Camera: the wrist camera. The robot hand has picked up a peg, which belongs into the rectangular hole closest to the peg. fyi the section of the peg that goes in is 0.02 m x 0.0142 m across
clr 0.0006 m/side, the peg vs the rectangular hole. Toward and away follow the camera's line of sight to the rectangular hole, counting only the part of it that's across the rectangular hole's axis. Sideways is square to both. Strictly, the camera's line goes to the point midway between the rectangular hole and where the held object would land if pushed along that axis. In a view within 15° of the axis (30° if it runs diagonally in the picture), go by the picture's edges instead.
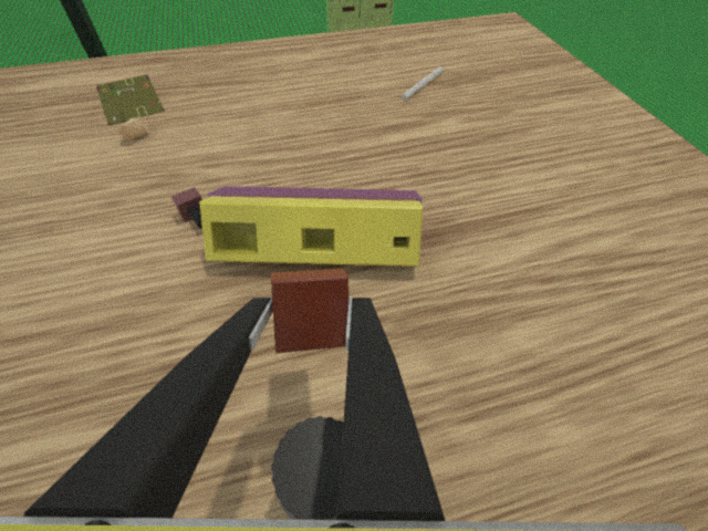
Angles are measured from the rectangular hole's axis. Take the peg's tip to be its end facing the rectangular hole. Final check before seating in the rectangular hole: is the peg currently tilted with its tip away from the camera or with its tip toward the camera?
It is tilted with its tip 11° away from the camera.

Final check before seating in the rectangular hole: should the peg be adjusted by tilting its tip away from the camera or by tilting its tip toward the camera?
It should be adjusted by tilting its tip 11° toward the camera.

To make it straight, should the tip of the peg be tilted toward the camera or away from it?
The tip should be tilted 11° toward the camera.

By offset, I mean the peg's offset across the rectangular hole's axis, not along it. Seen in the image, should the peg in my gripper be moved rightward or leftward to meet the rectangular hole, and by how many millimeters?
Leftward, 1.7 mm

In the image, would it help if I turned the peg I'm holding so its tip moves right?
Yes

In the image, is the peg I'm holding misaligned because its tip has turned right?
No
